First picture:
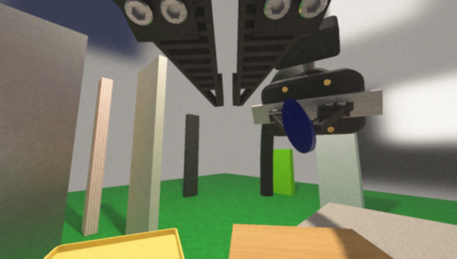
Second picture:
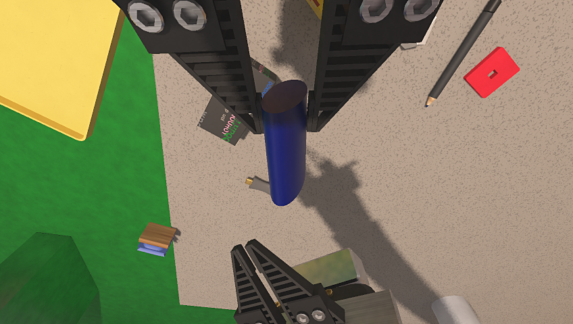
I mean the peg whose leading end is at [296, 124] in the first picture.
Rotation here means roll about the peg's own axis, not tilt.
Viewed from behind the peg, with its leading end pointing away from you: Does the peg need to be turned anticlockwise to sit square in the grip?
yes

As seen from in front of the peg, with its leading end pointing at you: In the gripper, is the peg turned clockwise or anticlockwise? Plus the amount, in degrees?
14 degrees anticlockwise
